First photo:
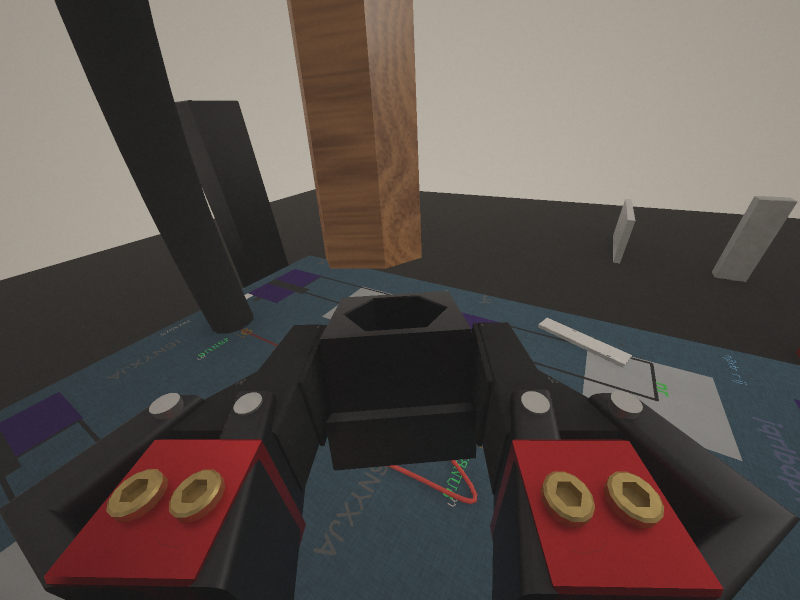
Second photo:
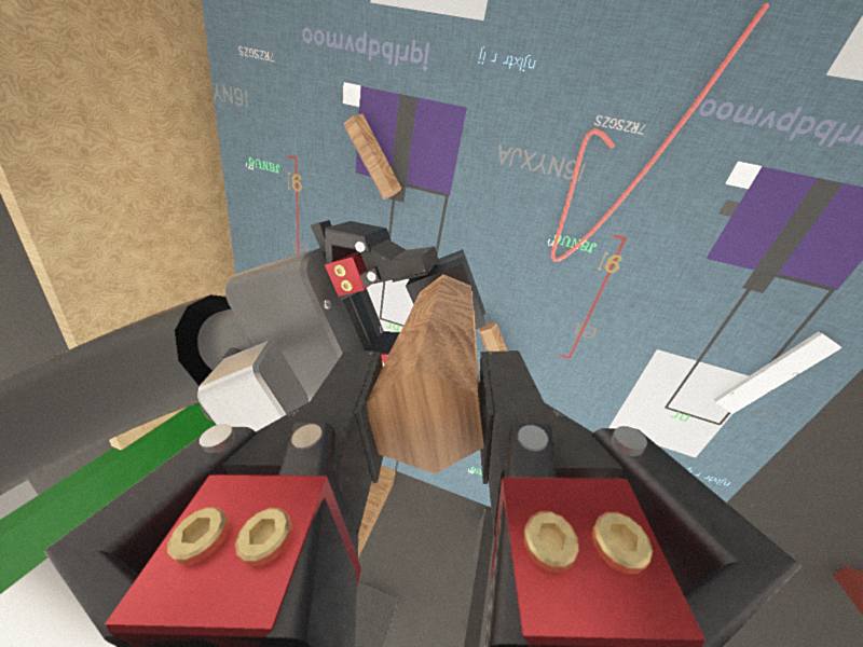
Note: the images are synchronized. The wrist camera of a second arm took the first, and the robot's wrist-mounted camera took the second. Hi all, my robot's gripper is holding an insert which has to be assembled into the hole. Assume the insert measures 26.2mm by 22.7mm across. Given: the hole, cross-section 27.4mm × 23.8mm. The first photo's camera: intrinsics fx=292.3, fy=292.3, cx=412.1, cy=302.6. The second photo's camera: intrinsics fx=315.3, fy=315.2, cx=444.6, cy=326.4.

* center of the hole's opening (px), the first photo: (395, 310)
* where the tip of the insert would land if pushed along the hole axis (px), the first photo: (377, 308)
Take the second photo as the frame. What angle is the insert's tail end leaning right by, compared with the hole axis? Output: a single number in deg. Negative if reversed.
-2
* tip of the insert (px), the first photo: (372, 257)
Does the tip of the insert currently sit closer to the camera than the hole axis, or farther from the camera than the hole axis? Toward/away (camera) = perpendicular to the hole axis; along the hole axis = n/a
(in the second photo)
closer
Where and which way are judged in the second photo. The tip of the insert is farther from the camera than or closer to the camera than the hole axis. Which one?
closer
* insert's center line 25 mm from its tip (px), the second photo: (443, 323)
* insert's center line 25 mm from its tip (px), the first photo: (362, 151)
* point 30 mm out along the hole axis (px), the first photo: (387, 191)
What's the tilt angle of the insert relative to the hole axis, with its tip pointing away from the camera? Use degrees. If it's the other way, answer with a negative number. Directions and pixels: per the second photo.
-1
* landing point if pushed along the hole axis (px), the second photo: (448, 294)
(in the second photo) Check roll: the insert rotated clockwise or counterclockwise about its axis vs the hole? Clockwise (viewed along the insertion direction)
clockwise
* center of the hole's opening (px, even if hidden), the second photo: (446, 306)
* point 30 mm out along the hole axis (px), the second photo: (444, 328)
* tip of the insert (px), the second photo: (447, 303)
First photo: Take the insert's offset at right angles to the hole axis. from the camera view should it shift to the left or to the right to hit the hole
to the right
